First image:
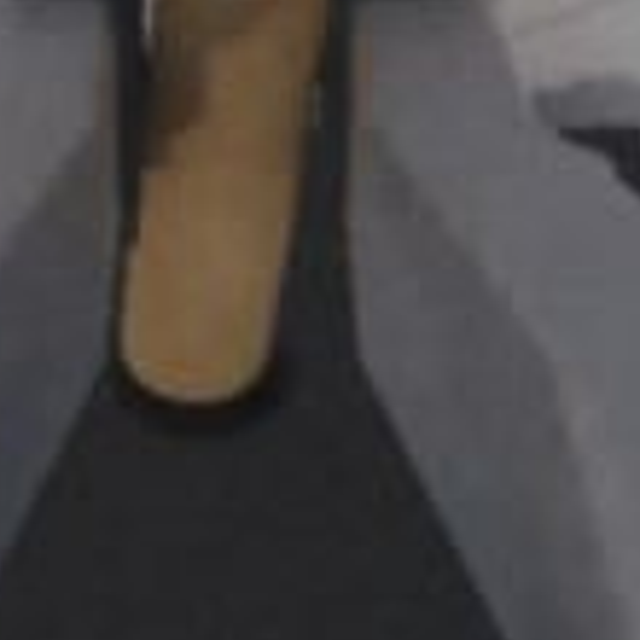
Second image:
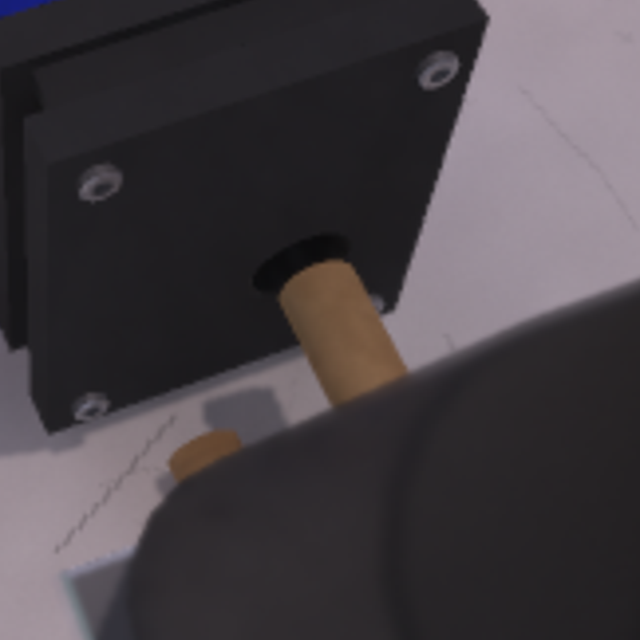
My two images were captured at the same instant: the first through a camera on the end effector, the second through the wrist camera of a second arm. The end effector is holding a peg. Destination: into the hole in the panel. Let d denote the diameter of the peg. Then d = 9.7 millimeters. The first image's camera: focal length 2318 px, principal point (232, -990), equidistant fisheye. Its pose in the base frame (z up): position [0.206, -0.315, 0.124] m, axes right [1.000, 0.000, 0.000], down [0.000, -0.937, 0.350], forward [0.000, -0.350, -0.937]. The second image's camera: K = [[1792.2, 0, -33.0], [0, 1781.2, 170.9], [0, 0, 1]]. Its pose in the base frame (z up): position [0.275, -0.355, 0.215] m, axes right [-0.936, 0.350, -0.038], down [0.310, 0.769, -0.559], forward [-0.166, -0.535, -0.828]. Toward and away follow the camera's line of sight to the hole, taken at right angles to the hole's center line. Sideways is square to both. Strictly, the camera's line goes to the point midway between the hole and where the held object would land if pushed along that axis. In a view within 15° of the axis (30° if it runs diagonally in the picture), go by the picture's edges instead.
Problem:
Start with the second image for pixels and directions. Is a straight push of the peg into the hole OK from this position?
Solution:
Not yet. Swing the peg's back end 2 degrees right and 7 degrees away from the camera, pivoting on its tip. Then guide it straight in.
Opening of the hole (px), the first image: (202, 364)
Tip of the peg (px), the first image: (194, 340)
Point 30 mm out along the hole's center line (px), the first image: (198, 76)
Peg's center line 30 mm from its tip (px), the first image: (229, 85)
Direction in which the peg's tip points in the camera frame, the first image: [-0.08, 0.89, 0.45]
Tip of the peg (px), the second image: (317, 287)
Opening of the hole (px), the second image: (299, 267)
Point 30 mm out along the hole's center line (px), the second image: (419, 478)
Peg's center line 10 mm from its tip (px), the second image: (350, 352)
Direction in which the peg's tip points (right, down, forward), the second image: [-0.27, -0.73, 0.63]
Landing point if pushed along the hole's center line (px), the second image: (303, 263)
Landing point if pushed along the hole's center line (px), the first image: (195, 371)
